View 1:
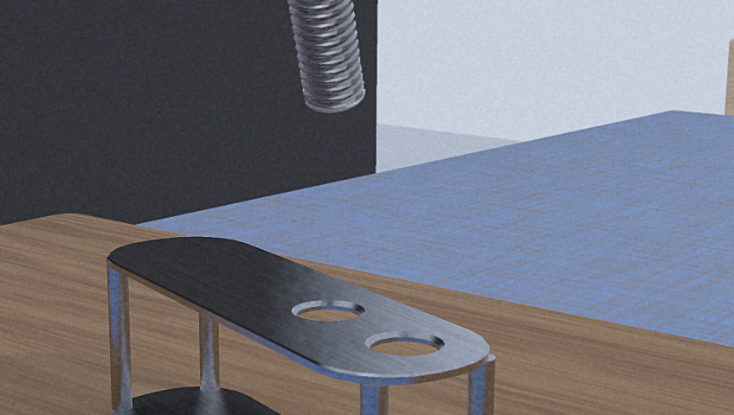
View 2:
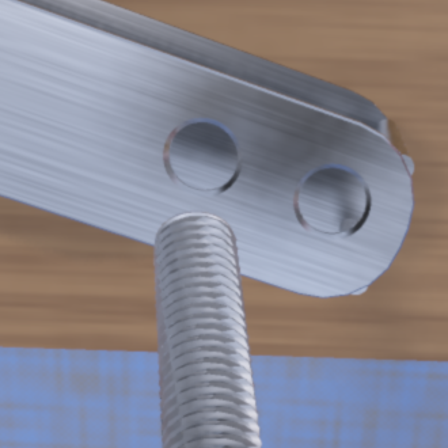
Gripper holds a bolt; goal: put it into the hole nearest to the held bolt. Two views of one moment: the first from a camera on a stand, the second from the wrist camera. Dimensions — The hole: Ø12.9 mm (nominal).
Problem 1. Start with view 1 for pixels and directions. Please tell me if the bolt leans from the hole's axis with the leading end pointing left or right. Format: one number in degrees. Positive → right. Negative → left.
8
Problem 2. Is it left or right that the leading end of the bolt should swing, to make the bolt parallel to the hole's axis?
Left
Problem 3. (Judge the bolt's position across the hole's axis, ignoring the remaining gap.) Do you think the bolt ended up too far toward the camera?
Yes
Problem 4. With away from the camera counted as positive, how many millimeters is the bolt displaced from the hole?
-4.3 mm
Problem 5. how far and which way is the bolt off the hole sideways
1.1 mm right
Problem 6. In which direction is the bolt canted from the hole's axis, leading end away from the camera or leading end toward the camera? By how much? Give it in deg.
Away, 24°
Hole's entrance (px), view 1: (328, 310)
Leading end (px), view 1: (334, 97)
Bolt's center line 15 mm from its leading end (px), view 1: (324, 27)
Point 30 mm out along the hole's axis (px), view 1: (328, 163)
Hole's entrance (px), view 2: (202, 158)
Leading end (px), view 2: (194, 240)
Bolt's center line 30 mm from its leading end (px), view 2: (208, 400)
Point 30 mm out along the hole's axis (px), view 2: (181, 198)
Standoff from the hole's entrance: 43.4 mm
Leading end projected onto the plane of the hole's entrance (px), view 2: (222, 172)
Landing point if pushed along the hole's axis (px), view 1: (334, 316)
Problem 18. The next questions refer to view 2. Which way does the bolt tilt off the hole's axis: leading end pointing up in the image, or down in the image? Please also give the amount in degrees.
Up, 24°
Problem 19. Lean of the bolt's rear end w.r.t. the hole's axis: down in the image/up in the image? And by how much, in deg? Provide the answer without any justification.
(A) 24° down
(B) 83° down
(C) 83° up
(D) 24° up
A
